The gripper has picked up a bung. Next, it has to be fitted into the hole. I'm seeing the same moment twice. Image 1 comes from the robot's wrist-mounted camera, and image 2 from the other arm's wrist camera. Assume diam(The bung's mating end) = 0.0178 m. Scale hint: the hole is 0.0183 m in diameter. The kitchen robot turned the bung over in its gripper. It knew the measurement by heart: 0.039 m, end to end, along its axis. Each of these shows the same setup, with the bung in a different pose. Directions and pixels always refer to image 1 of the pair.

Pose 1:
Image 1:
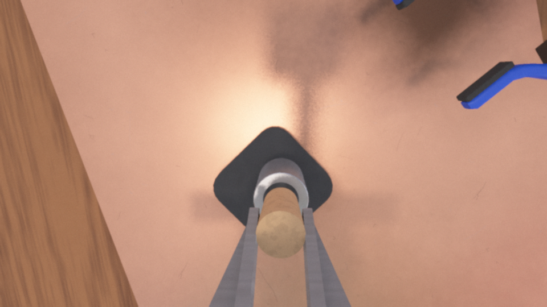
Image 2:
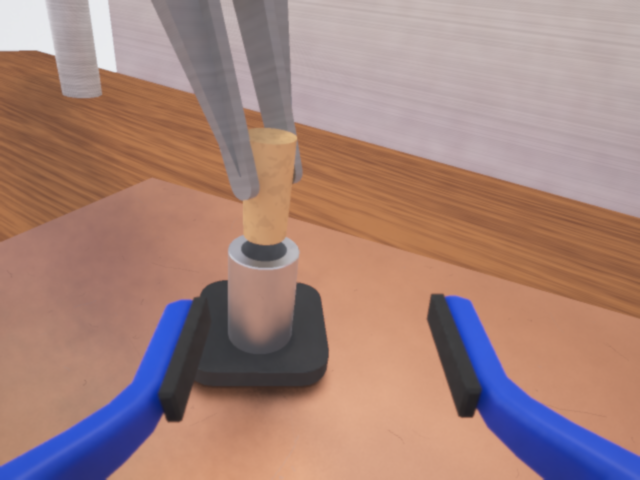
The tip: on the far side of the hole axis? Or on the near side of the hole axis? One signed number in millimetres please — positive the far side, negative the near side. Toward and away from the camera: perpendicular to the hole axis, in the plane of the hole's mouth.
0
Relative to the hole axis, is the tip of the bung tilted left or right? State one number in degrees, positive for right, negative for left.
0
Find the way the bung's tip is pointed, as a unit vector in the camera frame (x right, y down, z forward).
[0.02, -0.16, 0.99]
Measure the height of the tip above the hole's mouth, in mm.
7

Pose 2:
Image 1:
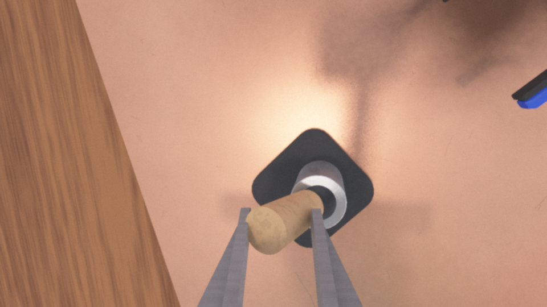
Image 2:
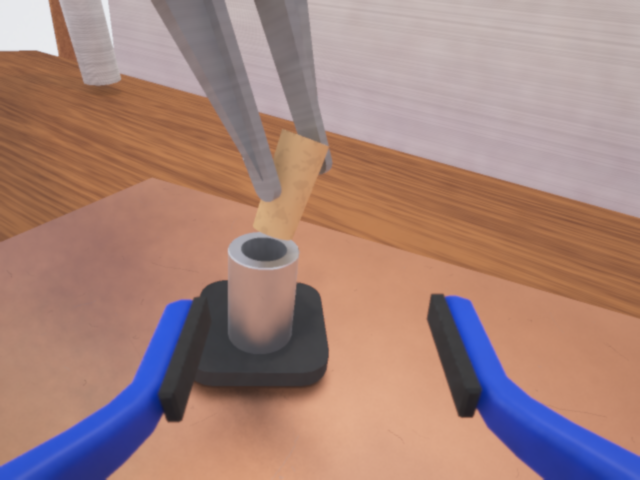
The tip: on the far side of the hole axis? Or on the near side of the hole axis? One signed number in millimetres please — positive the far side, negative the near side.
1
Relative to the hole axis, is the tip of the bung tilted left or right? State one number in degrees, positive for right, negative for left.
21
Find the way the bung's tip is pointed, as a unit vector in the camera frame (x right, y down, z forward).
[0.50, -0.11, 0.86]
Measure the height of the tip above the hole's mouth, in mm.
6

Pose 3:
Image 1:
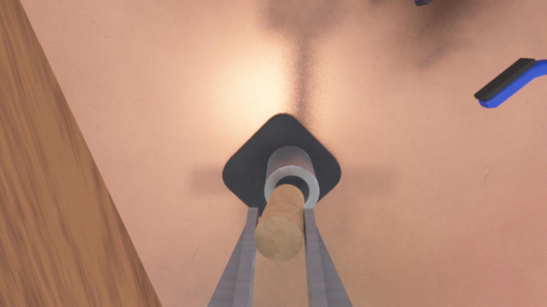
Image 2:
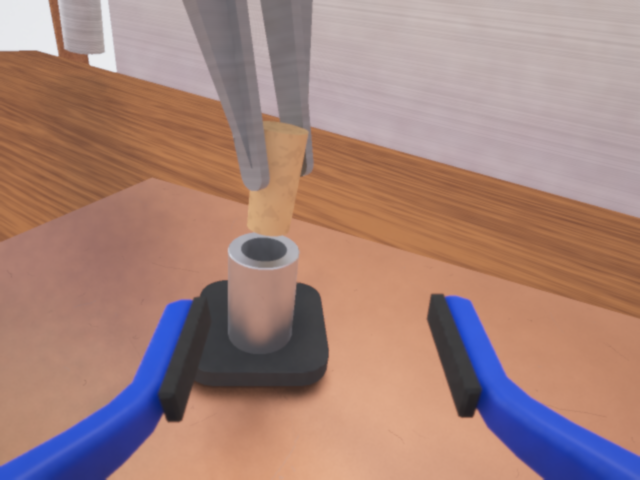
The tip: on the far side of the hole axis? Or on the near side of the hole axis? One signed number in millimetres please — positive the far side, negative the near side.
1
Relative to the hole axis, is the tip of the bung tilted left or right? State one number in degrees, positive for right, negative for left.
6
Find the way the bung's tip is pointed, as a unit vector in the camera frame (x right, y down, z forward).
[0.13, -0.25, 0.96]
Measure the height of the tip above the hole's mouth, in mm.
9

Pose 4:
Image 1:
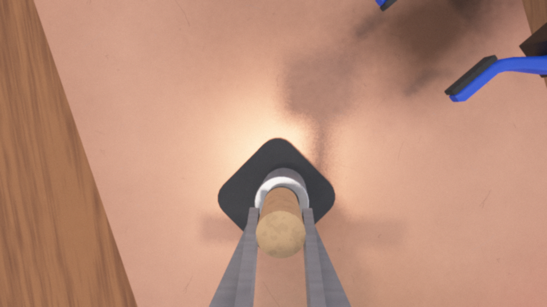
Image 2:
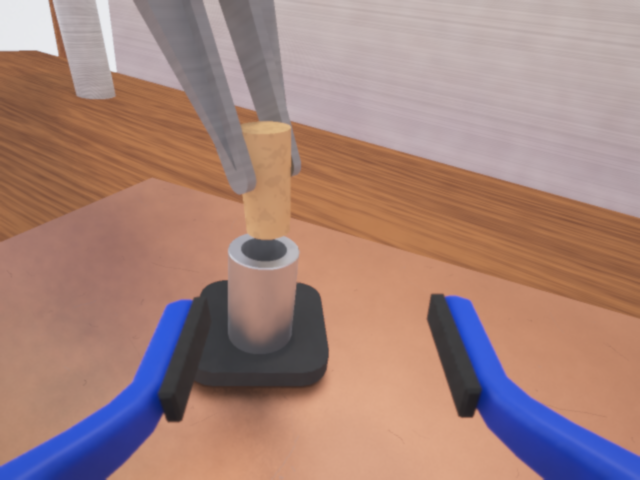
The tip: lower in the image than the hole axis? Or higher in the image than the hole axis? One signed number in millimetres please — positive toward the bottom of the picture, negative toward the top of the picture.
-2
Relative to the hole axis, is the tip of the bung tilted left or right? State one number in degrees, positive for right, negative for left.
-2
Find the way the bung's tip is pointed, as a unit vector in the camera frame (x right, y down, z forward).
[0.02, -0.16, 0.99]
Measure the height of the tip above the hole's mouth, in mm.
9
